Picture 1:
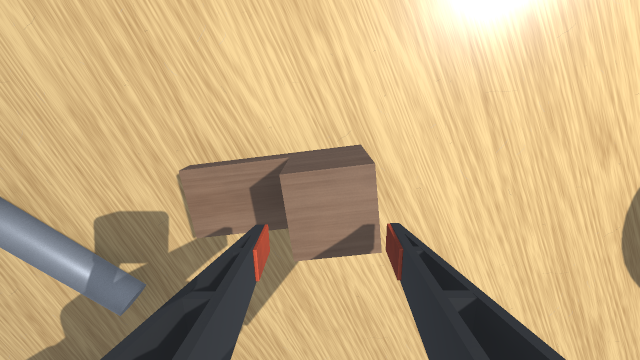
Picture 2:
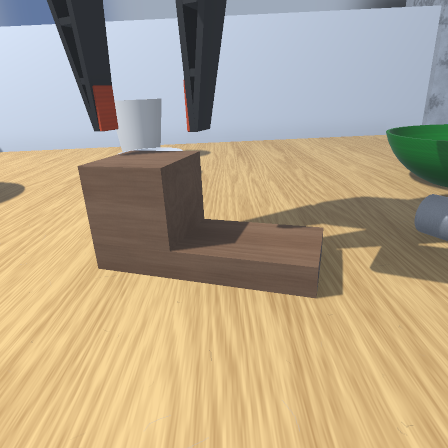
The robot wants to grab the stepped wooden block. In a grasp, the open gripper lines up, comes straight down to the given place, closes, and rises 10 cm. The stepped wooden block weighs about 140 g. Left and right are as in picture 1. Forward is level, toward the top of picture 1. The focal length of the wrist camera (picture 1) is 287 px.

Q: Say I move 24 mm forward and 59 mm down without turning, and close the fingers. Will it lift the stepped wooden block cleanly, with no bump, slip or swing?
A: Yes

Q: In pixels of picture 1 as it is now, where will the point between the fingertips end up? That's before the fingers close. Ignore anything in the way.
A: (327, 165)

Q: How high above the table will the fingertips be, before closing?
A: 20 mm

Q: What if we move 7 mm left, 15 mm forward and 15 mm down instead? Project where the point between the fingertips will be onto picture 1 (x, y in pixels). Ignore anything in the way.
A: (314, 199)

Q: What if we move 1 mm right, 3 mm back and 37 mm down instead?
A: (329, 214)

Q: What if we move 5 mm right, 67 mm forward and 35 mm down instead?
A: (337, 99)

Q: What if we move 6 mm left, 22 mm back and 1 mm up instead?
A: (316, 276)

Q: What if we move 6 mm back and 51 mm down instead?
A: (326, 210)

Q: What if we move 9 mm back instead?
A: (327, 252)
